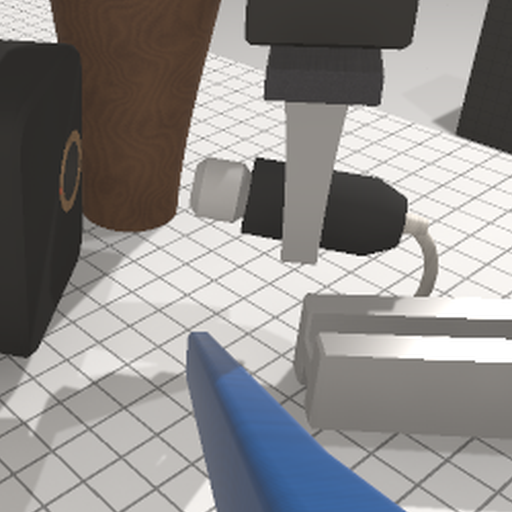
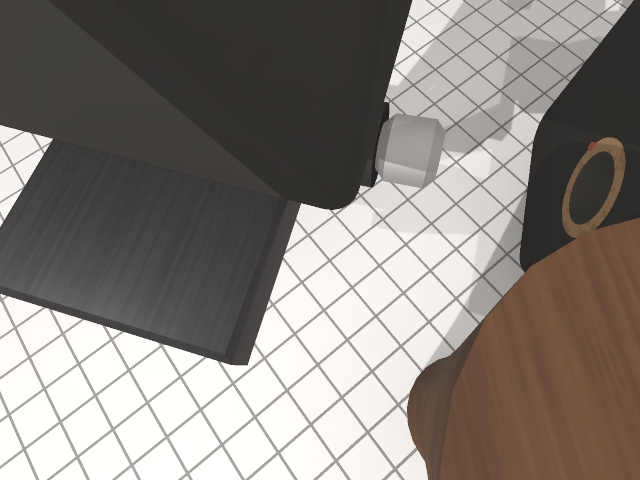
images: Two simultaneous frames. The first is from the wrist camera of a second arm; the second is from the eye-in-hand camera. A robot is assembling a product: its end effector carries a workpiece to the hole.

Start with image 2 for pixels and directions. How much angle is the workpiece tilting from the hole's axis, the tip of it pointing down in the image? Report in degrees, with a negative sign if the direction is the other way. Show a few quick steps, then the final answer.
Tip at [439, 156]
10 mm back along its center line: [397, 149]
If it were straight, that would be at [397, 146]
The difference has a component of 2.1 px down in the image
At about 4.37 px/mm, that's 2.1 / 4.37 = 0.5 mm
Its rear end leans asin(0.5 / 10) = 3° that way, so its tip points up in the image
Final answer: -3
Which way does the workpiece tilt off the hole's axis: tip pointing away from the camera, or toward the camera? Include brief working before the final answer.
If it were straight, the workpiece would be seen about 84° from end-on
It's seen about 88° from end-on
Its rear end leans 88 - 84 = 4° away from the camera, so its tip points toward the camera
Final answer: Toward
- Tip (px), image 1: [193, 184]
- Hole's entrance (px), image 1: [71, 171]
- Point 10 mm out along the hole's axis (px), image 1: [106, 175]
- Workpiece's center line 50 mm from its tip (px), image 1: [397, 222]
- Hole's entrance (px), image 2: [589, 188]
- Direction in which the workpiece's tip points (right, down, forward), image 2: [0.96, 0.21, -0.20]
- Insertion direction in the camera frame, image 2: [0.96, 0.24, -0.13]
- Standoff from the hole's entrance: 33.1 mm
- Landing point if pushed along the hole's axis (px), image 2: [589, 188]
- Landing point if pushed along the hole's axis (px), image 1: [71, 171]
